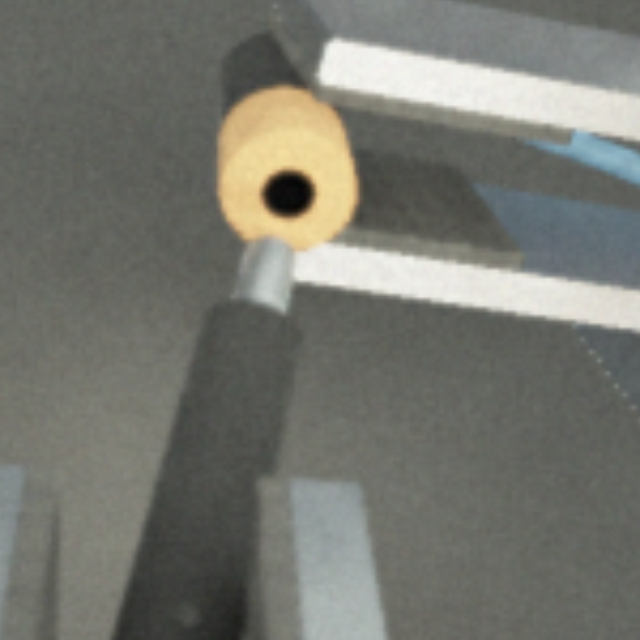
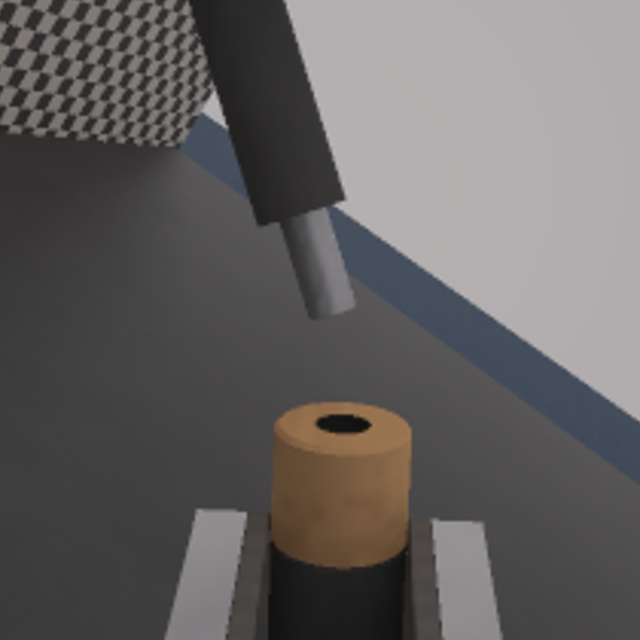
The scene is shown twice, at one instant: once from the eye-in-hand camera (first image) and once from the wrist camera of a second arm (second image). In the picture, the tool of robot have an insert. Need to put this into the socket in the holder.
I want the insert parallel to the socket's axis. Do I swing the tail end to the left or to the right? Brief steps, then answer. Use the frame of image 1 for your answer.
Tip at (271, 253)
30 mm back along its center line: (184, 609)
If it were straight, that would be at (297, 510)
The difference has a component of 127.6 px to the left
At about 17.33 px/mm, that's 127.6 / 17.33 = 7.4 mm
Its tail end leans asin(7.4 / 30) = 14° that way, so its tip points to the right
Answer: Right
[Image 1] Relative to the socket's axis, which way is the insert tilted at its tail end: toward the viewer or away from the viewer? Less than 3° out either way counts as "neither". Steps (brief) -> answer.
Tip at (271, 253)
30 mm back along its center line: (184, 609)
If it were straight, that would be at (297, 510)
The difference has a component of 113.0 px away from the viewer
At about 14.42 px/mm, that's 113.0 / 14.42 = 7.8 mm
Its tail end leans asin(7.8 / 30) = 15° that way, so its tip points toward the viewer
Answer: Away
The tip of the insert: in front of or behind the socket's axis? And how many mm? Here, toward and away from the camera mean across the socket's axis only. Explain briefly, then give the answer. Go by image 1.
Image 1: tip at (271, 253), socket at (288, 194)
Image 2: tip at (332, 312), socket at (343, 423)
Let g be the gap along the axis, d the offset away from image 1's camera, and s the offset to the right in image 1
s ≈ -1.8 mm
In image 1 it looks 4.3 mm out along the axis: 0.44 g + 0.9 d + 0.02 s = 4.3
In image 2 it looks 8.6 mm out along the axis: 0.94 g - 0.13 d - 0.32 s = 8.6
Solving: g = 8.6 mm, d = 0.6 mm
Answer: Behind, 0.6 mm
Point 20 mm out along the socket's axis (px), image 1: (306, 324)
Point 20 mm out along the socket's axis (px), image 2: (353, 174)
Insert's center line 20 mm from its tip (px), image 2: (259, 74)
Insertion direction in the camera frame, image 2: [-0.04, 0.99, 0.13]
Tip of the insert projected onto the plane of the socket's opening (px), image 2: (328, 416)
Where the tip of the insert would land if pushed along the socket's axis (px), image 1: (266, 202)
